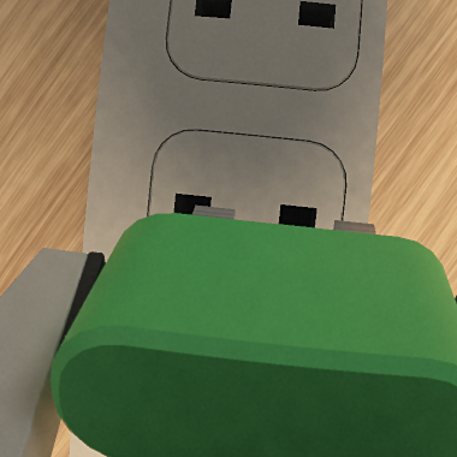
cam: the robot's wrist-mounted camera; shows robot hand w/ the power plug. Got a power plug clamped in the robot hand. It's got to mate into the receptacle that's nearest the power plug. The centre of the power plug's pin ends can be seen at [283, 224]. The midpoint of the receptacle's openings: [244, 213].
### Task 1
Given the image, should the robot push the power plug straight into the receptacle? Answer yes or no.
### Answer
No. Swing the power plug's back end 2° right and 22° up in the image, pivoting on its tip. Move the power plug 7.8 mm left. Then guide it straight in.
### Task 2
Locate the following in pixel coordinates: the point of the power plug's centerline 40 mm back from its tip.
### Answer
[271, 383]
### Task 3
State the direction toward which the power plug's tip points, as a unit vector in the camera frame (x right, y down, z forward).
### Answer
[0.12, -0.40, 0.91]
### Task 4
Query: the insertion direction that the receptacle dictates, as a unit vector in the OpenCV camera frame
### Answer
[0.09, -0.03, 1.00]
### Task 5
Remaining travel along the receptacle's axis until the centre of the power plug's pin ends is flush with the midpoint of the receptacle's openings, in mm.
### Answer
Unclear when looking along the axis: about 24 to 39 mm. A look from the side would help.
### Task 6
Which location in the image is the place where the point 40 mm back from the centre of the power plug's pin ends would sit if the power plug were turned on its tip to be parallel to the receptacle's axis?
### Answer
[287, 248]
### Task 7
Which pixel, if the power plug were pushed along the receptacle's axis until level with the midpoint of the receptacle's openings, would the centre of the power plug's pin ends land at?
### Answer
[282, 215]
